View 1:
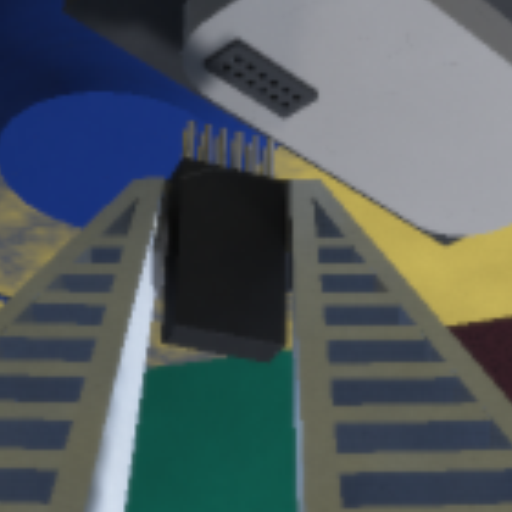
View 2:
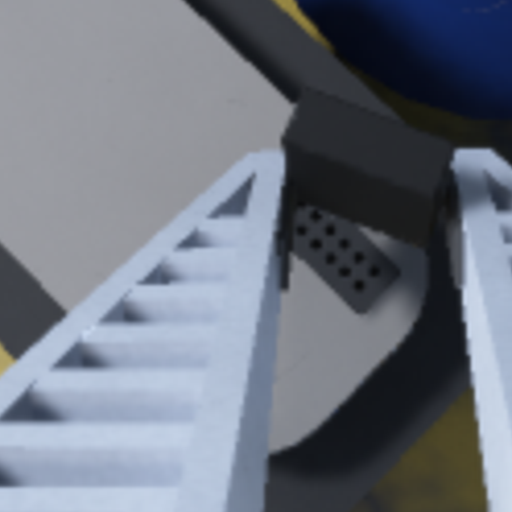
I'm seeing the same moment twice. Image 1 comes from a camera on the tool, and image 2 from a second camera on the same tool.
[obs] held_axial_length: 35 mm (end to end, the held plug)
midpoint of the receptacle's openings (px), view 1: [261, 83]
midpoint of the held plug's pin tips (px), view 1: [228, 135]
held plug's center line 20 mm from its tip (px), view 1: [225, 249]
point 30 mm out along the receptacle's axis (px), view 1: [257, 247]
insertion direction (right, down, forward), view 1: [0.01, -0.77, 0.64]
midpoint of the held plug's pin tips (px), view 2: [369, 215]
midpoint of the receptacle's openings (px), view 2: [330, 244]
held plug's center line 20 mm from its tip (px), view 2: [369, 177]
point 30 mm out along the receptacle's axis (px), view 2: [326, 201]
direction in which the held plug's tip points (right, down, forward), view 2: [-0.04, 0.23, 0.97]
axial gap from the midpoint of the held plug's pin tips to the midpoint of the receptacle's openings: 8.7 mm
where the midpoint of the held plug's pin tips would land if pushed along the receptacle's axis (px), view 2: [369, 227]
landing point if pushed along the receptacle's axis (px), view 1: [230, 91]
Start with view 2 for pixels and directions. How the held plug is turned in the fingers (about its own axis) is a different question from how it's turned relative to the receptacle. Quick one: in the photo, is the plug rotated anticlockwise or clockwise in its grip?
It's rotated clockwise in its grip.
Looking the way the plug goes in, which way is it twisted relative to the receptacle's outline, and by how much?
Counterclockwise, 22°
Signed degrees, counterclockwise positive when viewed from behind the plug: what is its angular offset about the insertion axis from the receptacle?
+22
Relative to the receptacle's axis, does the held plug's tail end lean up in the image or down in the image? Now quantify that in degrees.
2° up
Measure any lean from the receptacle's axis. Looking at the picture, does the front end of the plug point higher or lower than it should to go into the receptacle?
lower
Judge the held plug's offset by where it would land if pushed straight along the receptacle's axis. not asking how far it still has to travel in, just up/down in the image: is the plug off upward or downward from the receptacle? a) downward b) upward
b
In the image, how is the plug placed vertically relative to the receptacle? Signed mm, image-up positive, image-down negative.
+2.2 mm
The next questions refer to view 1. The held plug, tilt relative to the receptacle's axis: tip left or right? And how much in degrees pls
1° left
